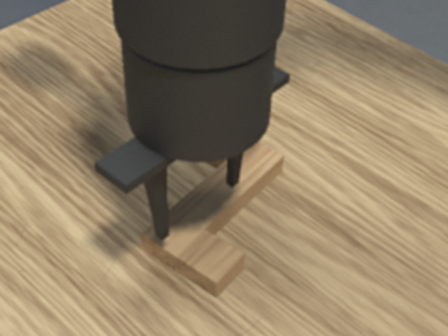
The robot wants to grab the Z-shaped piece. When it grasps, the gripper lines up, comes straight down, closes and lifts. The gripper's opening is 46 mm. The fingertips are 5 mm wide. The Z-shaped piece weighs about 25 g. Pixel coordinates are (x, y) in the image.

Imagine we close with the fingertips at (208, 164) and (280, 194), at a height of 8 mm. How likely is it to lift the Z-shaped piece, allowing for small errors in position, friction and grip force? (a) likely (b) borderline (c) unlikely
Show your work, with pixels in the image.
Way in: clear.
The fingers overlap it by 5 mm from their tips.
Width at the pads: 24 mm
Once gripped, the pads press on it about 10° from head-on.
Weight: about 25 g
Center of mass: (216, 200), 21 mm horizontally from the middle of where it's gripped
The pads can hold that.
Answer: a
